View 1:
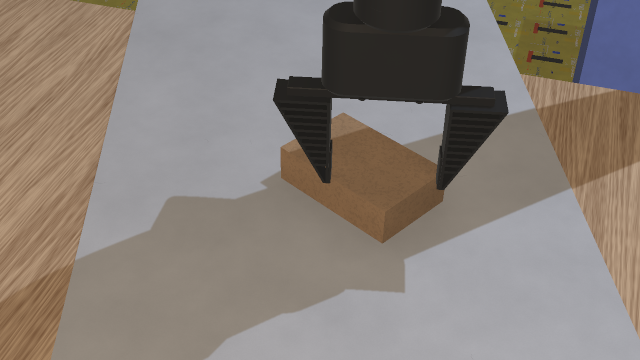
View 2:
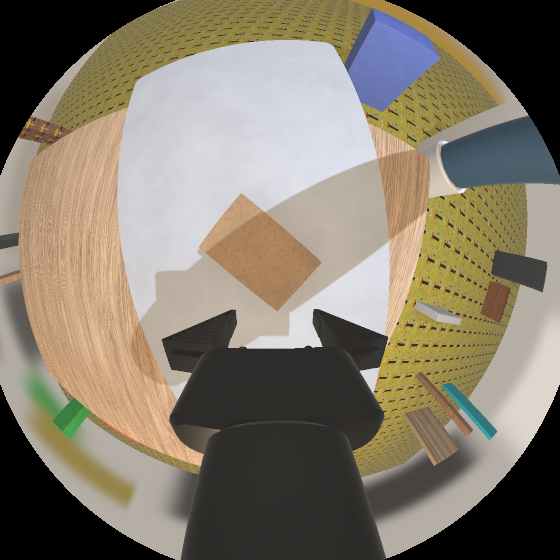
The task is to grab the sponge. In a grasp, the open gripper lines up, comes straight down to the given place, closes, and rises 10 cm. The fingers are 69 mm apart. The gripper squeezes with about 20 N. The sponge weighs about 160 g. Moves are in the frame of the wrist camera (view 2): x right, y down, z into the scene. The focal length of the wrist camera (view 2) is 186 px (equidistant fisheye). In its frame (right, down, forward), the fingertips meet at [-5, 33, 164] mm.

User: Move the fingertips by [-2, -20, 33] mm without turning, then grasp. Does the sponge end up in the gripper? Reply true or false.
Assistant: false

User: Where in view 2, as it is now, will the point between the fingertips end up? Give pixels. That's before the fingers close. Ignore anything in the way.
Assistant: [274, 292]

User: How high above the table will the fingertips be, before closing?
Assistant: 15 mm
